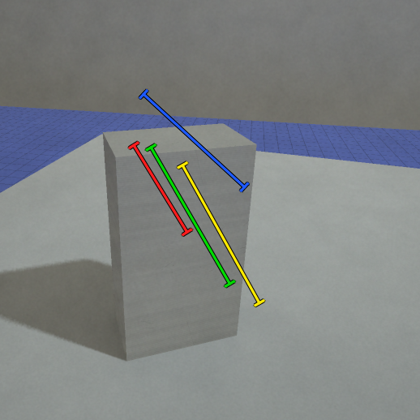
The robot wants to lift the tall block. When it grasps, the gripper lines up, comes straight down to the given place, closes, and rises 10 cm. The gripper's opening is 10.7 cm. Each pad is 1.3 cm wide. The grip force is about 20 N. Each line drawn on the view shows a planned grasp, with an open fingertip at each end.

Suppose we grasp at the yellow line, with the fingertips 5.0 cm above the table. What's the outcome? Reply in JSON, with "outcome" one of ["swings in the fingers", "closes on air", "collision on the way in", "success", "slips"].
{"outcome": "success"}
